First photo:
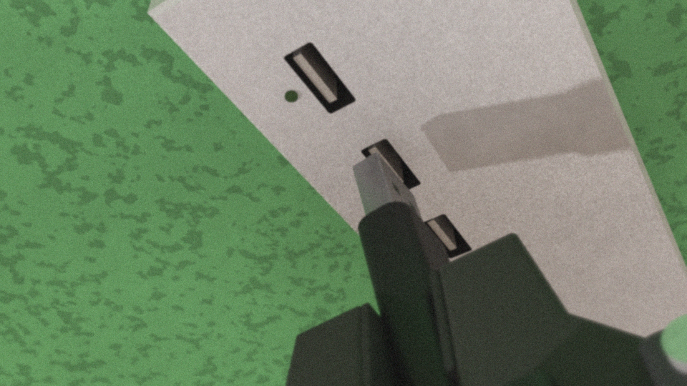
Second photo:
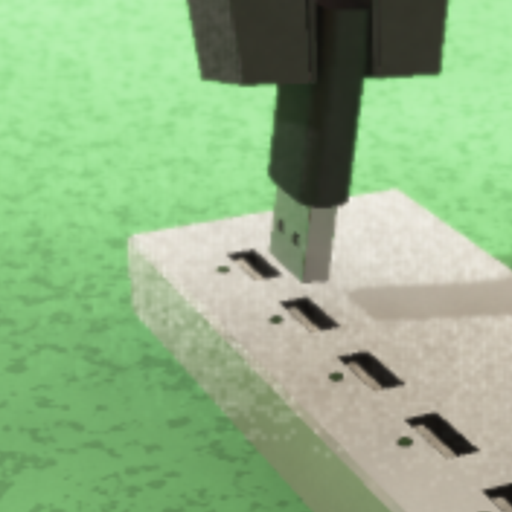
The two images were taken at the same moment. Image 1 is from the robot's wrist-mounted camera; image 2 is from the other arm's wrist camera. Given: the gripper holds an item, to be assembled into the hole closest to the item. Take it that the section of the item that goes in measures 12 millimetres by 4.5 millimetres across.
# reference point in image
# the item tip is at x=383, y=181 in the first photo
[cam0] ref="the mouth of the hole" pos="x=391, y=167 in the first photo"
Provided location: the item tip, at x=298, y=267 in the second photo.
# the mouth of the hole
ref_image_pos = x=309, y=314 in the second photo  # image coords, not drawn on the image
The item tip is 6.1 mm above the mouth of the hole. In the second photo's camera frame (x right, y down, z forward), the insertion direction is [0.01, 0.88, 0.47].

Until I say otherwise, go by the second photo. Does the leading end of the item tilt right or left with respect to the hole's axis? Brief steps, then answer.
Leading end at x=298, y=267
30 mm back along its center line: x=321, y=68
If it were straight, that would be at x=292, y=69
The difference has a component of 29.8 px right
At about 7.18 px/mm, that's 29.8 / 7.18 = 4.2 mm
Its rear end leans asin(4.2 / 30) = 8° that way, so its leading end points left
Answer: left

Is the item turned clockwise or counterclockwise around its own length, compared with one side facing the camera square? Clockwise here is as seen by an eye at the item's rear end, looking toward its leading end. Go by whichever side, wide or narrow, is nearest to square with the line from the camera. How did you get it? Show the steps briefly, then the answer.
Across its leading end, its midline runs from x=284, y=268 to x=312, y=267
Square to the camera, that would run from x=282, y=265 to x=313, y=269
So it's rolled about 27° counterclockwise
Answer: counterclockwise

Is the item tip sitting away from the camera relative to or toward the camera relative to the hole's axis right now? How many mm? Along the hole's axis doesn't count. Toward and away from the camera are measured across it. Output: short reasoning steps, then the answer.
The second photo: leading end at x=298, y=267, hole at x=309, y=314
The first photo: leading end at x=383, y=181, hole at x=391, y=167
Let g be the gap along the axis, d the offset away from the second photo's camera, and s the offset to the right in the second photo
s ≈ -1.4 mm
In the second photo it looks 6.9 mm out along the axis: 0.91 g + 0.41 d = 6.9
In the first photo it looks 1.9 mm out along the axis: 0.69 g - 0.72 d - 0.01 s = 1.9
Solving: g = 6.1 mm, d = 3.2 mm
Answer: 3.2 mm away

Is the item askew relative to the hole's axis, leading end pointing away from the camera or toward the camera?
toward
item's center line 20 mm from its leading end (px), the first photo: x=415, y=279
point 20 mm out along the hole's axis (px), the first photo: x=403, y=263
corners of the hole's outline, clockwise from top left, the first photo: x=359, y=150, x=386, y=137, x=421, y=183, x=396, y=195
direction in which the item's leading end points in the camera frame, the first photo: [-0.17, -0.67, 0.73]
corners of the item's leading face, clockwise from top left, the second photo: x=268, y=253, x=295, y=252, x=329, y=282, x=300, y=284
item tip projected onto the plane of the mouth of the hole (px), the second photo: x=299, y=305
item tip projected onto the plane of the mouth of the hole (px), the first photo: x=380, y=154
